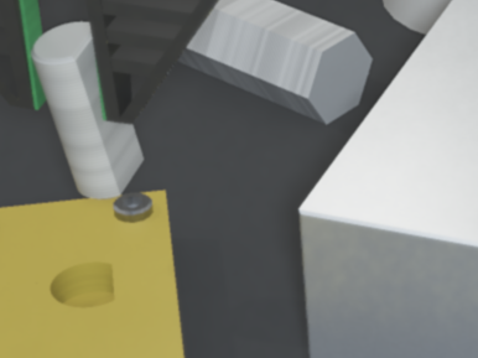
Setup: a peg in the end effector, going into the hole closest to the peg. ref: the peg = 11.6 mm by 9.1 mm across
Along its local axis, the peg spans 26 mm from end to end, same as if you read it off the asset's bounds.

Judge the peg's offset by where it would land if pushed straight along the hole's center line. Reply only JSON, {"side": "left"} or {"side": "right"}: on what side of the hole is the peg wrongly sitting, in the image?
{"side": "right"}
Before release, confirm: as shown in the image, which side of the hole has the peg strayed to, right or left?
Right
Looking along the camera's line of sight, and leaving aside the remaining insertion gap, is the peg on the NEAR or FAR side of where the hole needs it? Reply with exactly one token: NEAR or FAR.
FAR
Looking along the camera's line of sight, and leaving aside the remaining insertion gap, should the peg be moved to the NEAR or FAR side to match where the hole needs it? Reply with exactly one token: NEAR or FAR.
NEAR
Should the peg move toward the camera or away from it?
toward
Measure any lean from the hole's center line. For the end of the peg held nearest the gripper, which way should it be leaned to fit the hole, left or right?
right
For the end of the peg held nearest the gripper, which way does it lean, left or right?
left
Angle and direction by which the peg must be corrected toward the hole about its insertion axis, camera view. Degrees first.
26° counterclockwise
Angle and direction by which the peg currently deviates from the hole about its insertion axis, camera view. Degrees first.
26° clockwise
